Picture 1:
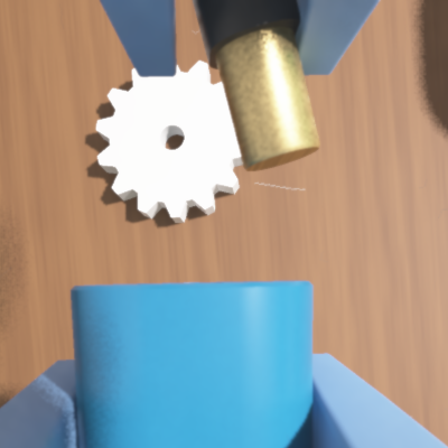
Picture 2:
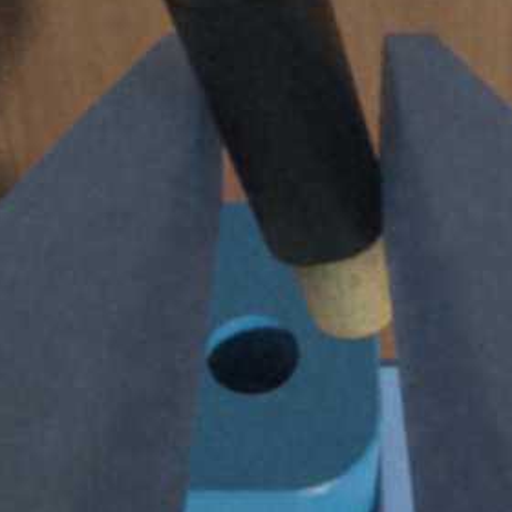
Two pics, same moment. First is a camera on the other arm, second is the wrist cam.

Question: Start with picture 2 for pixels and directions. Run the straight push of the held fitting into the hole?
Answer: Not yet. Tilt the held fitting's back end 14° right, pivoting on its tip. Shift the held fitting 9 mm left and 3 mm farther from the camera. Then slide it straight in.
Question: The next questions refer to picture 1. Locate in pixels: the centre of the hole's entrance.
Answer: (198, 282)
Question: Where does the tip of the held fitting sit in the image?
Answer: (282, 159)
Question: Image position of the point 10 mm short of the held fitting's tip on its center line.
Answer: (258, 61)
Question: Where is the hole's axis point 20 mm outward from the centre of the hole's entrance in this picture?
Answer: (193, 93)
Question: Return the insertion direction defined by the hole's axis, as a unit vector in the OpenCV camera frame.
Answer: [0.02, 0.98, 0.18]
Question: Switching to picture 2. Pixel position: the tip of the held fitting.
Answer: (355, 298)
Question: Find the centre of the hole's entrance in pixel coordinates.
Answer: (252, 354)
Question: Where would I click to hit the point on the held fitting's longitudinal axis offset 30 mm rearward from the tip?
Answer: (260, 26)
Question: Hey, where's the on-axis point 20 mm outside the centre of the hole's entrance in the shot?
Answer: (245, 212)
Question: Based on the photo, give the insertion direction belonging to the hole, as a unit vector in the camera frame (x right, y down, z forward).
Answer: [0.00, 0.73, 0.68]
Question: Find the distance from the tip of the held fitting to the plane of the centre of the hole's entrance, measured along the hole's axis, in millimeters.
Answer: 13 mm
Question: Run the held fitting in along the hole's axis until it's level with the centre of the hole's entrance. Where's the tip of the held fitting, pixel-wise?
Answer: (350, 382)
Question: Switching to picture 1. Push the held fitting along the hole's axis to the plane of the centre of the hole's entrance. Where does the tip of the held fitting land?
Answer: (282, 281)
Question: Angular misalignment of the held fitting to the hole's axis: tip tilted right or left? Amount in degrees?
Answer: right, 14°
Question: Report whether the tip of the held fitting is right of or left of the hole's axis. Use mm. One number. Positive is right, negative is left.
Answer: +9
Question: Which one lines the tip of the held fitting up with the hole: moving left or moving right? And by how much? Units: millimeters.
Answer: left, 9 mm
